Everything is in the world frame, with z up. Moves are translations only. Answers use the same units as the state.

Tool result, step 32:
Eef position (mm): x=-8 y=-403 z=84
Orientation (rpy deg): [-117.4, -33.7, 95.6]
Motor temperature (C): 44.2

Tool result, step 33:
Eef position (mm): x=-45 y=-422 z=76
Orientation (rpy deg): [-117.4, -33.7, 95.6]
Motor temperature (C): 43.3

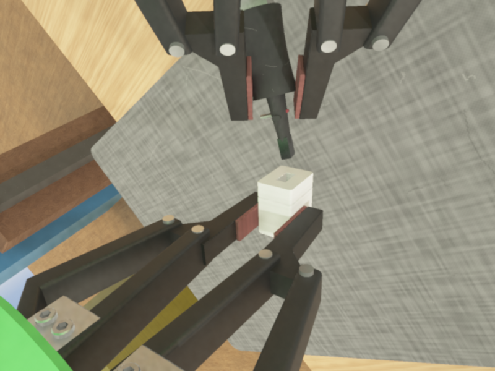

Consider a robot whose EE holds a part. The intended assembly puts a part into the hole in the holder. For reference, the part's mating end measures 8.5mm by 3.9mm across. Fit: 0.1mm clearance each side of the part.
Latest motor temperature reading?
43.3 C
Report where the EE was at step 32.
x=-8 y=-403 z=84
